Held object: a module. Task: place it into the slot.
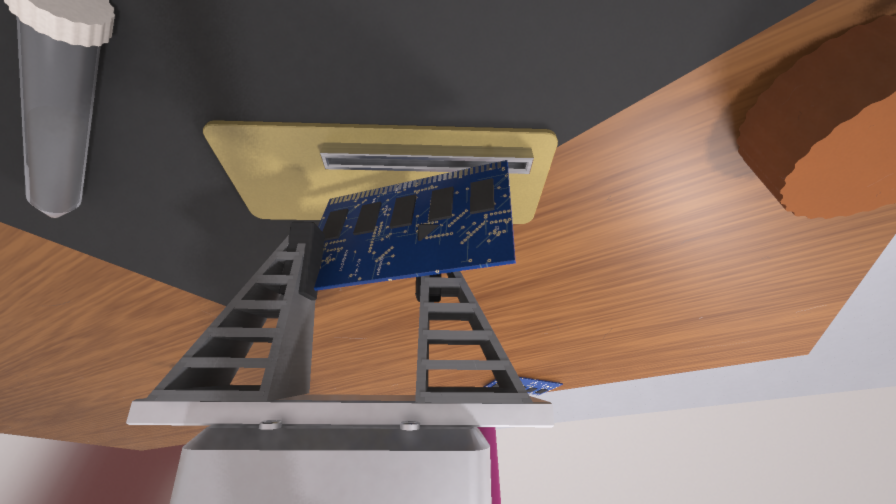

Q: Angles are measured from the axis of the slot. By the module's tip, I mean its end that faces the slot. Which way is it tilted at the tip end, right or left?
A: right
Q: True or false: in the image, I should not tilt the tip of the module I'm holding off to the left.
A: False
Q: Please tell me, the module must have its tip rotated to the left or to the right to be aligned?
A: To the left.
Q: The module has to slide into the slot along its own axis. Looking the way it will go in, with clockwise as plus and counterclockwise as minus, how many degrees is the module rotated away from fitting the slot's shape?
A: -19°
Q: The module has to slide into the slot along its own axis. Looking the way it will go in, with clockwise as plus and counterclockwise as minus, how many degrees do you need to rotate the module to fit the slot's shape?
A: +19°
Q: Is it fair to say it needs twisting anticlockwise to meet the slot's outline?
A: No
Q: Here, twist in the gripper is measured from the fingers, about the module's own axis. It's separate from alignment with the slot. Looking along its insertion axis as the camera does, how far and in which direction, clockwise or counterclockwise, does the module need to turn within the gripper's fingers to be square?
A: It needs to turn 19° clockwise in the fingers.
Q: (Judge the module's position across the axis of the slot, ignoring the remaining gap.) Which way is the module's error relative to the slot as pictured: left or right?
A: Left
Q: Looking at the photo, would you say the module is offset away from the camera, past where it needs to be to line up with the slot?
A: Yes
